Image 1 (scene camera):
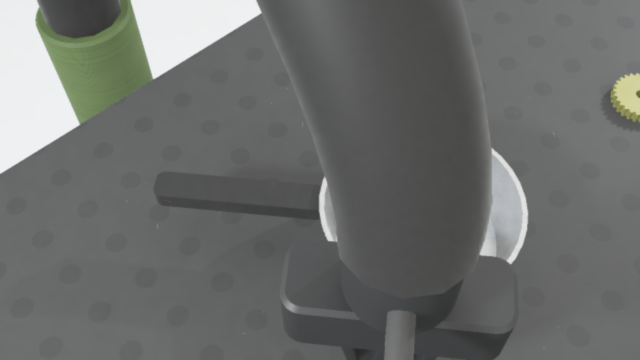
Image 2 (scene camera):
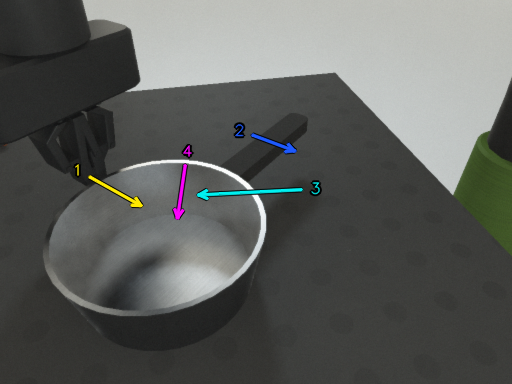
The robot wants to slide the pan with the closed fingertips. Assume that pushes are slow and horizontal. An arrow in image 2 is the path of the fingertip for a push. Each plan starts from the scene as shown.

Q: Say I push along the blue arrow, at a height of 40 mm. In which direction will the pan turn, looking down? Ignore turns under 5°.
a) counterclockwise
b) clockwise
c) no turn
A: b

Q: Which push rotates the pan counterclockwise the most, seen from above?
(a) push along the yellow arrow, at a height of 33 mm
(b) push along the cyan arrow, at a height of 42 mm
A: (b)
